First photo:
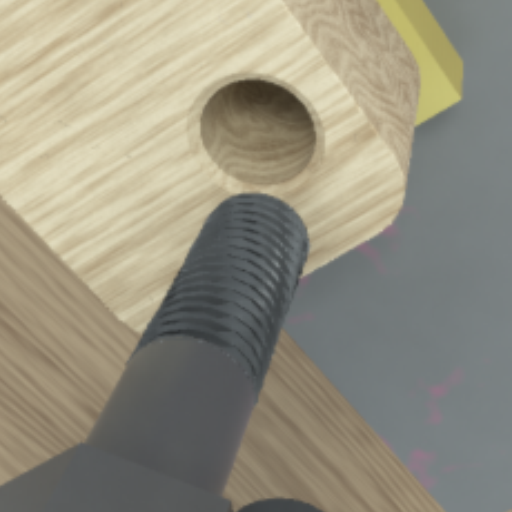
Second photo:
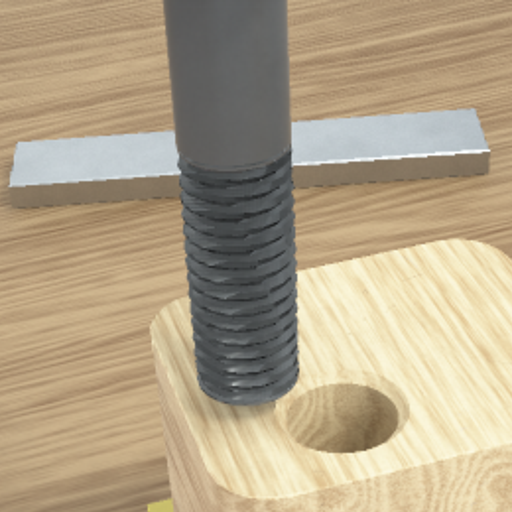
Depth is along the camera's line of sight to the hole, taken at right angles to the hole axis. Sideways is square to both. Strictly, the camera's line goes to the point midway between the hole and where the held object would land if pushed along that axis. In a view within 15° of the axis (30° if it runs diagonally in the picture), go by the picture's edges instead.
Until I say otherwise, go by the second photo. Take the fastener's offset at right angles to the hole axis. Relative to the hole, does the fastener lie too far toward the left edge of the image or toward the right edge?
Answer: It lies too far toward the left edge.
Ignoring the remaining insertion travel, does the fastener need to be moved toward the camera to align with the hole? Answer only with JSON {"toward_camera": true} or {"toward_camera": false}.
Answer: {"toward_camera": true}
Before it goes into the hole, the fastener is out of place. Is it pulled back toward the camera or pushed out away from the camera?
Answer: Pushed out
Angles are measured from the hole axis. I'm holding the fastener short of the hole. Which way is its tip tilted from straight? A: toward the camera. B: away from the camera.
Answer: A
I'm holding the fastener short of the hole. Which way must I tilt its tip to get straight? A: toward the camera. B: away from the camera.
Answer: B
